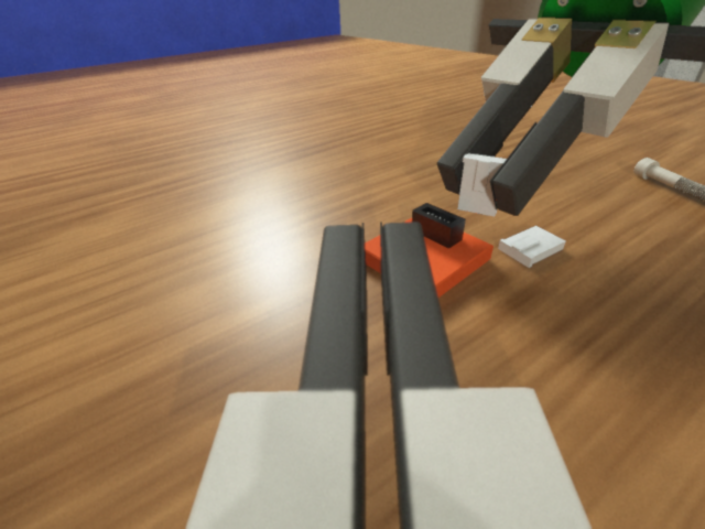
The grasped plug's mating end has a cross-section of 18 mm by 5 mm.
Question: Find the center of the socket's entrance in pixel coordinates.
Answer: (438, 214)
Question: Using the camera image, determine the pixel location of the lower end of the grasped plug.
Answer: (477, 211)
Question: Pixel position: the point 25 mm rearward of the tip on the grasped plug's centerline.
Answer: (485, 163)
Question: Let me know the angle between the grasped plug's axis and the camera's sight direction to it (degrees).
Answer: 62°
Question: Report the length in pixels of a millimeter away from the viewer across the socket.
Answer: 1.0
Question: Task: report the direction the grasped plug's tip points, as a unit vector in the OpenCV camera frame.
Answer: [0.04, 0.80, 0.61]
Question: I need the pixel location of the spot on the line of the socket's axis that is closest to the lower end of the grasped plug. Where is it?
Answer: (438, 213)
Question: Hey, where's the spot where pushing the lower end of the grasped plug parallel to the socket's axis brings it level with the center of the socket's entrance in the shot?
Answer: (476, 212)
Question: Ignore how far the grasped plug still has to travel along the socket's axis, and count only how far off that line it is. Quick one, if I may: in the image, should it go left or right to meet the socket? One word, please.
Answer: left
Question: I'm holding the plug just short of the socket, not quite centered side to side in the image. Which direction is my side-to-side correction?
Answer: Leftward.
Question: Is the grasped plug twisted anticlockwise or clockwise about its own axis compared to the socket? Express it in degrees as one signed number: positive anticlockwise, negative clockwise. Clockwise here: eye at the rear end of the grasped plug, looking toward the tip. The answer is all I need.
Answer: 20
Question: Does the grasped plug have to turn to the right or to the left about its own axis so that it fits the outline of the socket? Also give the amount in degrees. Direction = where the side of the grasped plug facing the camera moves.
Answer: Left, 20°
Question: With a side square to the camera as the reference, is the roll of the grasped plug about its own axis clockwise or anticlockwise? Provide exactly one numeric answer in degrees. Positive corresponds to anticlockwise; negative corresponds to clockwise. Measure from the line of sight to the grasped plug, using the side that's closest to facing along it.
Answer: -9
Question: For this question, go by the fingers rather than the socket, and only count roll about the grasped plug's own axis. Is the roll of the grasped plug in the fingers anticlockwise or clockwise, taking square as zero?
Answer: Anticlockwise
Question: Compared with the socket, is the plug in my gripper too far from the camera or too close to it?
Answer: It's too far from the camera.
